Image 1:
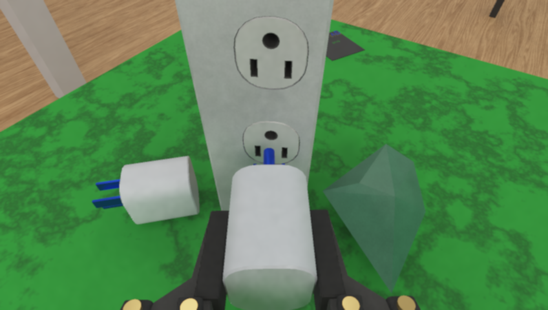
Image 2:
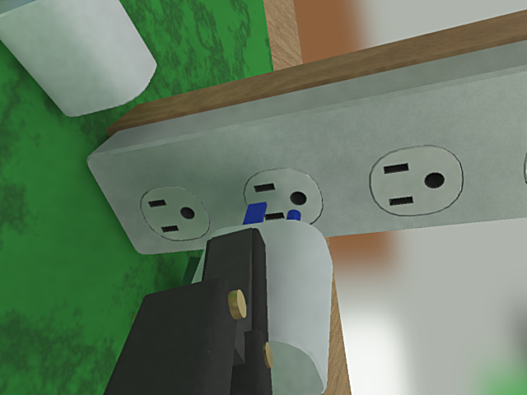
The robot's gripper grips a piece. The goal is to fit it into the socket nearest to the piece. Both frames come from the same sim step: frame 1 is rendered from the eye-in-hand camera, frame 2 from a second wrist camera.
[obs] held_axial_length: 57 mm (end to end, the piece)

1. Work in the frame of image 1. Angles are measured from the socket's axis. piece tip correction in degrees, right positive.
6
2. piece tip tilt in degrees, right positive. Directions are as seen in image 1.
-6
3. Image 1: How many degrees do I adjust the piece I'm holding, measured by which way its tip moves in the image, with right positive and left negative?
6°
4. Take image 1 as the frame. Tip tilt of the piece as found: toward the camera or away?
As found, the tip is tilted 2° away from the camera.
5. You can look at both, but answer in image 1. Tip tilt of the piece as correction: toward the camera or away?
As correction, the tip should be tilted 2° toward the camera.
